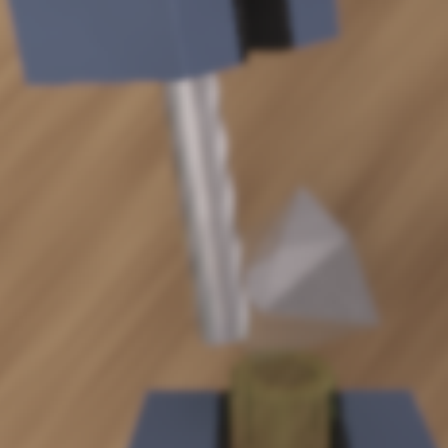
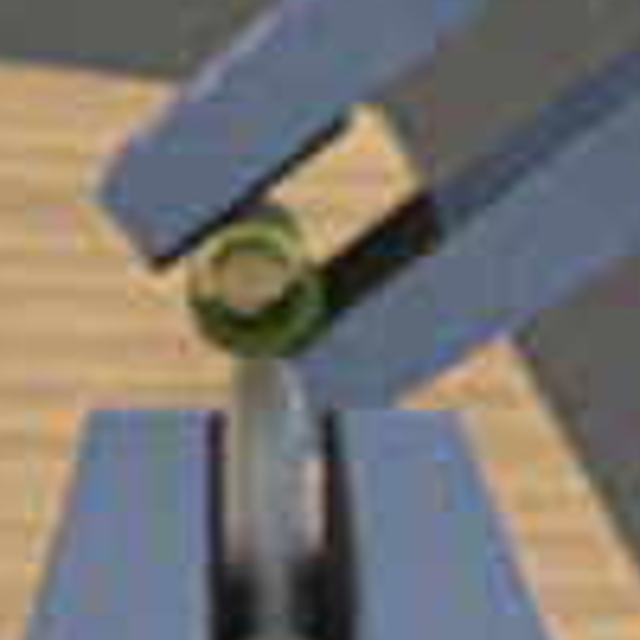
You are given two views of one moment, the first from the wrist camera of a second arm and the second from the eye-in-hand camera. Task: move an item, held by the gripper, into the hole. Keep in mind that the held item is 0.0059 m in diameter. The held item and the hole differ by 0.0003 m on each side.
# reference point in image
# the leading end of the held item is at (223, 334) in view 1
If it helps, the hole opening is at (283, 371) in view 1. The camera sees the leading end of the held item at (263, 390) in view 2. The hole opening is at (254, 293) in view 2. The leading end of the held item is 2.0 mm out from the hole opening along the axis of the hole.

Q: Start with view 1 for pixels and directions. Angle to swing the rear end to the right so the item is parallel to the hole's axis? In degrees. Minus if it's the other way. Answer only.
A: 9
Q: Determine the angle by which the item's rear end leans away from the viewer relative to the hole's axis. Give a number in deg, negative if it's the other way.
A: 8
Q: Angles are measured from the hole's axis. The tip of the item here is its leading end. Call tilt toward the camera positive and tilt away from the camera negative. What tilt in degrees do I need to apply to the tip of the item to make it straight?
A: -8°
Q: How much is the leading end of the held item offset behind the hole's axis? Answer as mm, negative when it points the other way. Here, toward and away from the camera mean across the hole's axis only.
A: 3.8
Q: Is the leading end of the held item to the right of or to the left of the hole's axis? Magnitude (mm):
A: left, 6.1 mm
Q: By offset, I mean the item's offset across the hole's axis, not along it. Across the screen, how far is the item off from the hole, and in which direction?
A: 6.1 mm to the left
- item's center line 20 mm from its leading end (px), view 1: (196, 141)
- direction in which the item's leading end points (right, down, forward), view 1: [0.14, 0.98, 0.16]
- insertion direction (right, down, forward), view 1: [-0.01, 0.95, 0.30]
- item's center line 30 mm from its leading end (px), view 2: (272, 578)
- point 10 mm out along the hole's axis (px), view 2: (258, 314)
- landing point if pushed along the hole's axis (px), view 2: (262, 385)
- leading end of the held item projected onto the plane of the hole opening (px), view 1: (223, 351)
